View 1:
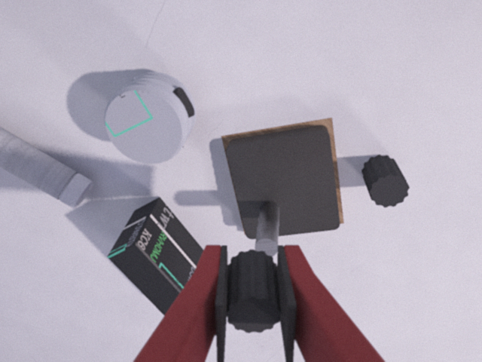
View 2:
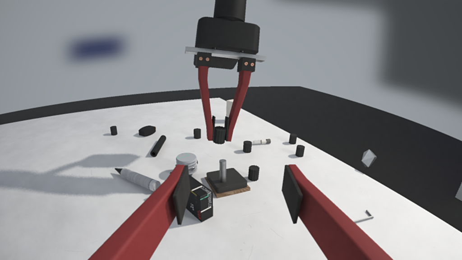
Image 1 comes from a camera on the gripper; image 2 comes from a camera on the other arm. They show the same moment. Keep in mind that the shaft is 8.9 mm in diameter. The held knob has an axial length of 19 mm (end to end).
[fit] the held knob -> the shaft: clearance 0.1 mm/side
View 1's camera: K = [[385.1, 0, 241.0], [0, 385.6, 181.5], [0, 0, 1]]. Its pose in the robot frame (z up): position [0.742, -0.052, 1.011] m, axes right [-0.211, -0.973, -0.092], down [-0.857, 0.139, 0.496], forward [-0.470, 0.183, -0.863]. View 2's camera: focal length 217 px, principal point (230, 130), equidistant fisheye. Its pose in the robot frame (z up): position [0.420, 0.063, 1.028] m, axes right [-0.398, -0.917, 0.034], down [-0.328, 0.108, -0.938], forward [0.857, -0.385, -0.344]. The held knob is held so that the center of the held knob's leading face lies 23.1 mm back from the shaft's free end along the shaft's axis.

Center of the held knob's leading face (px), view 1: (252, 267)
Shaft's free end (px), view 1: (266, 248)
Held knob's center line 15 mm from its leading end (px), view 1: (253, 305)
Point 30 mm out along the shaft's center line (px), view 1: (261, 304)
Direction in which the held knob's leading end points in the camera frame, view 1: [0.00, -0.54, 0.84]
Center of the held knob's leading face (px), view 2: (218, 141)
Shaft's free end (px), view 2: (222, 160)
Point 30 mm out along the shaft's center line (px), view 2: (222, 138)
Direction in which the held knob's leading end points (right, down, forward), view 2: [-0.13, 0.92, 0.37]
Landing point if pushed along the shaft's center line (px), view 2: (219, 158)
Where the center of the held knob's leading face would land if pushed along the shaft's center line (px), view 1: (257, 228)

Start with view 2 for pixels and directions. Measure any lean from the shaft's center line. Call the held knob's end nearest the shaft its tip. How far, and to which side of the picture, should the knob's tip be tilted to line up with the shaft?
7° to the right

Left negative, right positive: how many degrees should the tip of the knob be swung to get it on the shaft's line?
7°

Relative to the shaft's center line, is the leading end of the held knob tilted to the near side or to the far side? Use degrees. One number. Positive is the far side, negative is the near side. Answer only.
6

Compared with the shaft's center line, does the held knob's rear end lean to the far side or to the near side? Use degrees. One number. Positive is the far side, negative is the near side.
-6

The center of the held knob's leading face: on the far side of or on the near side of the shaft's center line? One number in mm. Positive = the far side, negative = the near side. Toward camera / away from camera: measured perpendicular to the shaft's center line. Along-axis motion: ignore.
8

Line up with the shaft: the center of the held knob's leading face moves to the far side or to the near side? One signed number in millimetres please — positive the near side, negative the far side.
8
